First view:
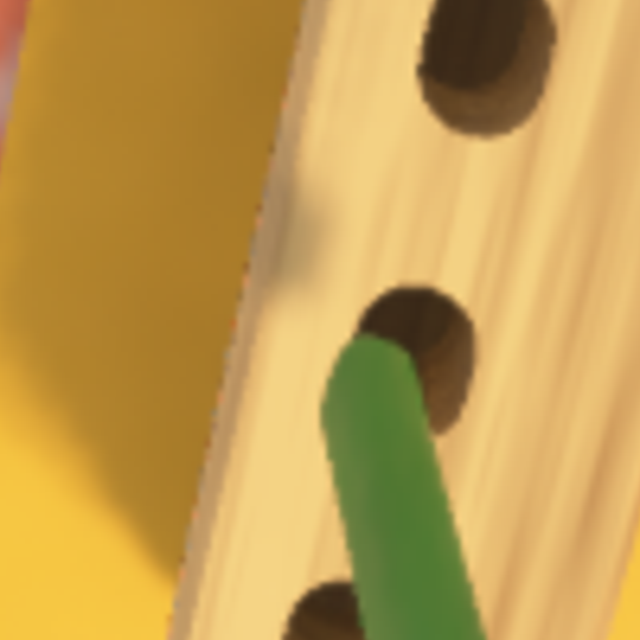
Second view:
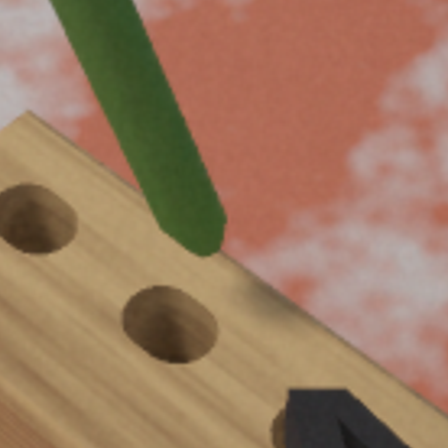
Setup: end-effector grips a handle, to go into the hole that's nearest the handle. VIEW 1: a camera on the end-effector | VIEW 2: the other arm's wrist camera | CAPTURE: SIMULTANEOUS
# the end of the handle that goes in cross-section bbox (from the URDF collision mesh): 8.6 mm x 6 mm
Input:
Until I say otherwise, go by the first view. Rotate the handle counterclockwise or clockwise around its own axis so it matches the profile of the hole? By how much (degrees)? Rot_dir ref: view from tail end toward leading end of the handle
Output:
counterclockwise, 1 degree

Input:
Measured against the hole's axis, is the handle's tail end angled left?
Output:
no

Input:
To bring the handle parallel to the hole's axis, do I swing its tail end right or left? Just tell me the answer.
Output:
left

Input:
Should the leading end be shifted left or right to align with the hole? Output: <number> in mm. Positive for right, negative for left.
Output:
3.7

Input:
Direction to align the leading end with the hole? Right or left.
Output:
right

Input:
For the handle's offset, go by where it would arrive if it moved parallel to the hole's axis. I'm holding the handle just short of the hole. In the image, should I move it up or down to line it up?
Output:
down

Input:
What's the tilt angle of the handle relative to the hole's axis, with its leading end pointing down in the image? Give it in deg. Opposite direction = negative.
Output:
-17
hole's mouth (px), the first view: (410, 365)
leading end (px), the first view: (360, 369)
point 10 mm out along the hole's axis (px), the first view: (413, 391)
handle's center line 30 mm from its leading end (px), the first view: (414, 592)
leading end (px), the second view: (202, 241)
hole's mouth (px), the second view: (169, 324)
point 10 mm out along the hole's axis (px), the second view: (169, 272)
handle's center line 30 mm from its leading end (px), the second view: (113, 50)
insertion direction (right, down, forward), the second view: [0.06, 0.60, 0.80]
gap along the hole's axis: 12.5 mm
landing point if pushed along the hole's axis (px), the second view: (200, 307)
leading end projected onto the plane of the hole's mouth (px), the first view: (359, 337)

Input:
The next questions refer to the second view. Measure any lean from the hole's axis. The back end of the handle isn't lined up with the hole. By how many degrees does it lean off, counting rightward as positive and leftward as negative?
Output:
-18°

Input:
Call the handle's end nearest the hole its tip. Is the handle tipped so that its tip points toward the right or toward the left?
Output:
Its tip points toward the right.

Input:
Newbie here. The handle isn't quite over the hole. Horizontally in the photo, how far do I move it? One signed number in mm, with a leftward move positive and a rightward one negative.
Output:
+3.5 mm

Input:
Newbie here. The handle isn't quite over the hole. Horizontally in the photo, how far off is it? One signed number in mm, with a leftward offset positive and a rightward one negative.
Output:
-3.5 mm
